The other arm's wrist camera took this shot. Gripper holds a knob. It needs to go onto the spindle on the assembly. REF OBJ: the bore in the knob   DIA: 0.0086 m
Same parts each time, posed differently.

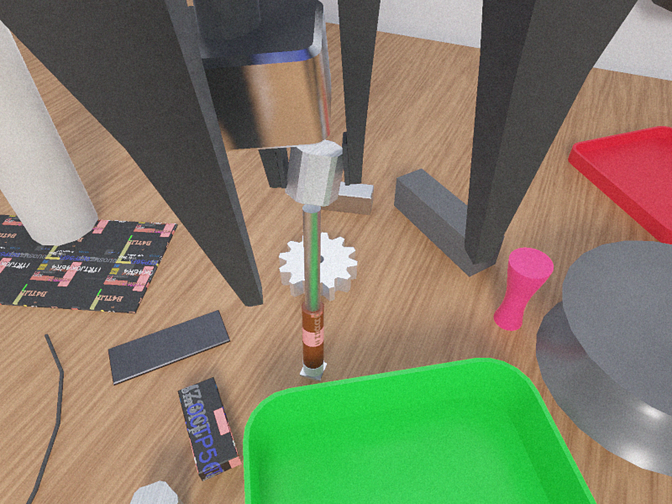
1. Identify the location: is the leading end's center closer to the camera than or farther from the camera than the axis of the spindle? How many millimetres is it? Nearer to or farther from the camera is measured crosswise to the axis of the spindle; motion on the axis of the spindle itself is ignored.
closer, 1.6 mm
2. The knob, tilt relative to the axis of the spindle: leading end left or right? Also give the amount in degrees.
left, 9 degrees
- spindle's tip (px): (311, 208)
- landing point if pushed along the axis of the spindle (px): (311, 210)
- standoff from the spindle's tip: 7.9 mm

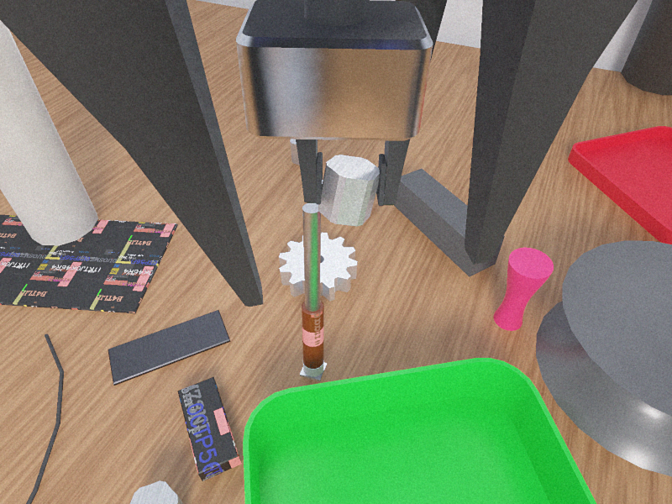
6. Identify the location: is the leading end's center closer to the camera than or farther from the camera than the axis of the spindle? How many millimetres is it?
closer, 6.2 mm
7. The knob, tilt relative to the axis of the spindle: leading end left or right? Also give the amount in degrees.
left, 9 degrees
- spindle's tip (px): (311, 208)
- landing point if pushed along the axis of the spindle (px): (343, 216)
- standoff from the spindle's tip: 2.1 mm
